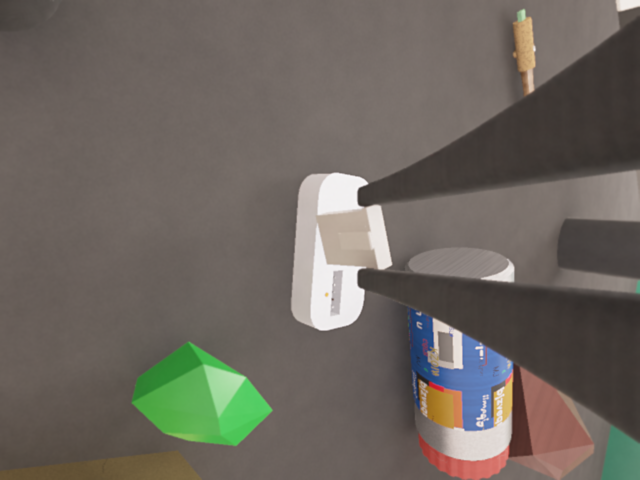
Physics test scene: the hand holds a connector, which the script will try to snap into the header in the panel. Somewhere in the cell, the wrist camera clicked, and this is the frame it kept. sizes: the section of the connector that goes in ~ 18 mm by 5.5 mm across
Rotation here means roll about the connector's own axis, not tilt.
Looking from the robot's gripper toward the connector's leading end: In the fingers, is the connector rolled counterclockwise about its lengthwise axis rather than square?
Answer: Yes
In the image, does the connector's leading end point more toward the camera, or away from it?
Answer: Away
